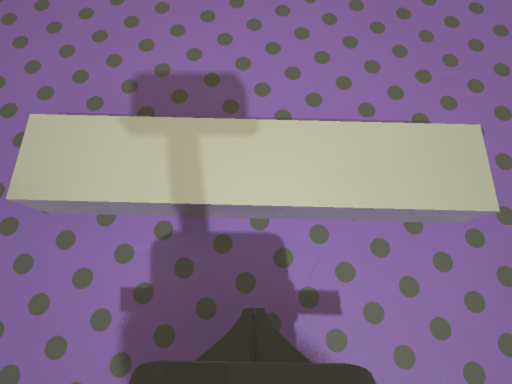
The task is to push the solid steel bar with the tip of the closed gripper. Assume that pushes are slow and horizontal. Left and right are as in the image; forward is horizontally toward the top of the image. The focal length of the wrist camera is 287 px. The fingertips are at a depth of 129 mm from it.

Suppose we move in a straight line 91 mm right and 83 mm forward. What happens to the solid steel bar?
It slides, and turns counterclockwise by about 15° (seen from above).

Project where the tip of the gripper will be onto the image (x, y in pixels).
(423, 142)

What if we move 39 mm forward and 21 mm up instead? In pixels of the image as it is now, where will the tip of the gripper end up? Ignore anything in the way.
(254, 215)

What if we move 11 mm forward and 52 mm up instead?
(253, 291)

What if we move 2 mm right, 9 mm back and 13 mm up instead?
(258, 338)

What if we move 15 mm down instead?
(254, 307)
